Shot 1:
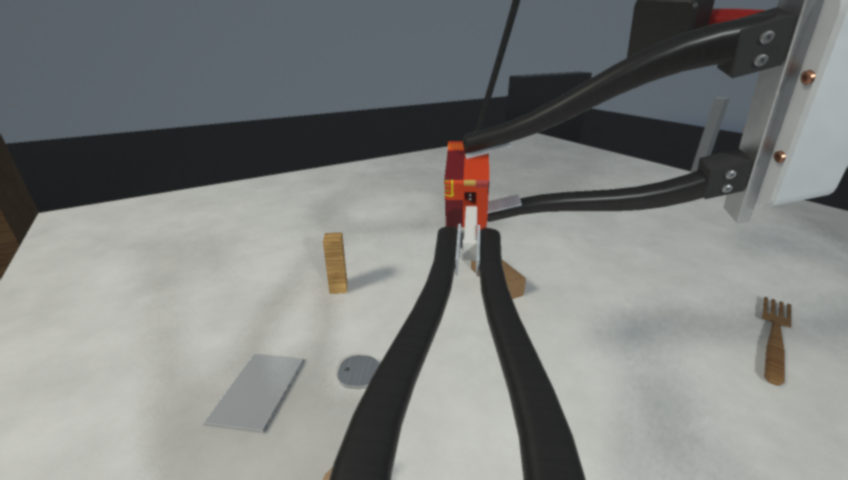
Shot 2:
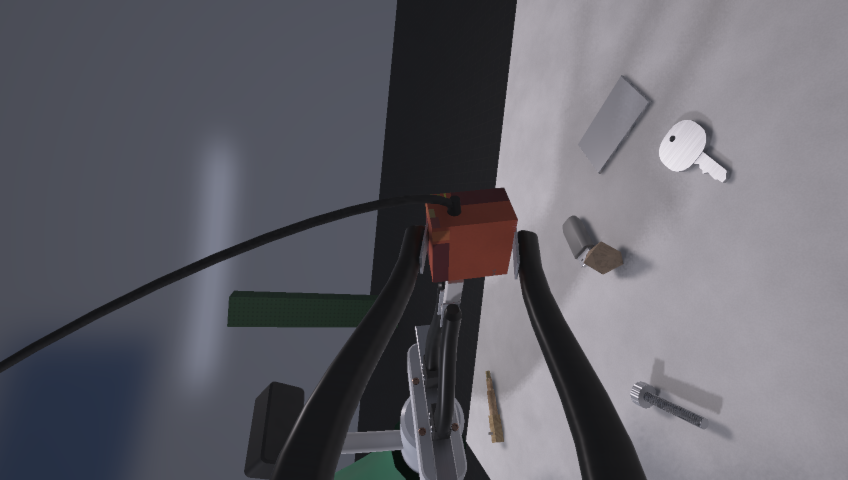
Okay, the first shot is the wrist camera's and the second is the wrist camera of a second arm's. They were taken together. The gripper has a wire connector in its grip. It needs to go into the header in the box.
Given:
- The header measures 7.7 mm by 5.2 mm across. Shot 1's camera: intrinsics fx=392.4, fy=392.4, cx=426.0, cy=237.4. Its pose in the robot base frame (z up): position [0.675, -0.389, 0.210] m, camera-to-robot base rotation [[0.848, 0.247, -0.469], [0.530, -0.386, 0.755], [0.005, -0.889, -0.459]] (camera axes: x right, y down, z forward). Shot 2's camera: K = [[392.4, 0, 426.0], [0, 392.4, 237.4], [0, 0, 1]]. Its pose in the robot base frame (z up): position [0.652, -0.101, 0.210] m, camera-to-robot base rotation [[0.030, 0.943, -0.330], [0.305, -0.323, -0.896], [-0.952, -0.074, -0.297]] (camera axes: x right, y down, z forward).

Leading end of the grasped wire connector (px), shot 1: (471, 213)
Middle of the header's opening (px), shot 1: (470, 199)
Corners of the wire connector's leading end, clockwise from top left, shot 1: (466, 205), (477, 206), (476, 220), (465, 219)
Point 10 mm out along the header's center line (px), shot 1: (469, 214)
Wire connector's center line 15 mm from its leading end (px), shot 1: (470, 236)
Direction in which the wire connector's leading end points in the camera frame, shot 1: [0.11, -0.64, 0.76]
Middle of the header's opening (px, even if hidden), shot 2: (451, 267)
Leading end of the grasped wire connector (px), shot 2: (455, 278)
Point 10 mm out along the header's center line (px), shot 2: (451, 282)
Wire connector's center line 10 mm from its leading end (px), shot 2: (453, 292)
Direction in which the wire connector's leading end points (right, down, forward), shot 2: [0.04, -0.70, -0.72]
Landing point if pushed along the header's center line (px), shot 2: (455, 268)
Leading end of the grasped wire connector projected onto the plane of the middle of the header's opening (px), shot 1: (471, 202)
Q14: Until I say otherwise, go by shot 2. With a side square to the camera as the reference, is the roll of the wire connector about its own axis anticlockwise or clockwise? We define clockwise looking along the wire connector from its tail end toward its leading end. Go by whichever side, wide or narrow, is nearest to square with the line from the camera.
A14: Clockwise
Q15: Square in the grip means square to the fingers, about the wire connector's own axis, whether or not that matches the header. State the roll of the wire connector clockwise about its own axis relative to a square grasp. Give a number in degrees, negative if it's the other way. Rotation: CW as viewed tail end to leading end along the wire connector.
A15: 0
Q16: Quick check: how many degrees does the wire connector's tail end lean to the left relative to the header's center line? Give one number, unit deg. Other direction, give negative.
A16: +4
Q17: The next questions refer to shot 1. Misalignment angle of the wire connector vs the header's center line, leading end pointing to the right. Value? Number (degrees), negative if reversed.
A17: +1
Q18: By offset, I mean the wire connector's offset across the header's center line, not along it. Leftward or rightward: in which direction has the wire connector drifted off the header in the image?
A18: Rightward
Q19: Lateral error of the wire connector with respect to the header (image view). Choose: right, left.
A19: Right
